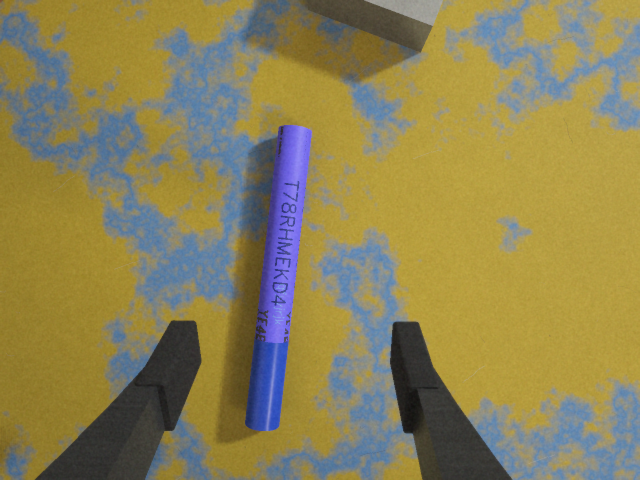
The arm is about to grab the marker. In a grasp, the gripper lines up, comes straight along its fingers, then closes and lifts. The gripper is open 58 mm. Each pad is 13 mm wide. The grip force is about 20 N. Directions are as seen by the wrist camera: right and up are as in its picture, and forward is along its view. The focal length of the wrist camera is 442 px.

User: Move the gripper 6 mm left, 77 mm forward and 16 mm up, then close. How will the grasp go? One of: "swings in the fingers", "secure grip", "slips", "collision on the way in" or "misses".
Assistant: secure grip

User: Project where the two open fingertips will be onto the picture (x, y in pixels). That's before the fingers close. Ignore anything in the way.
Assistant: (230, 270) and (352, 271)

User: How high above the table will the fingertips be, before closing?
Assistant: 7 mm

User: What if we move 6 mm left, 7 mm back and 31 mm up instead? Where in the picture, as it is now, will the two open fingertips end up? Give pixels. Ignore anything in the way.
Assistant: (170, 238) and (373, 238)

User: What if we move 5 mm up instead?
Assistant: (199, 326) and (391, 327)

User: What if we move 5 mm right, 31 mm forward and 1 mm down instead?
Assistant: (234, 326) and (390, 327)

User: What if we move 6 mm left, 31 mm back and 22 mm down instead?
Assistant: (136, 468) and (385, 471)
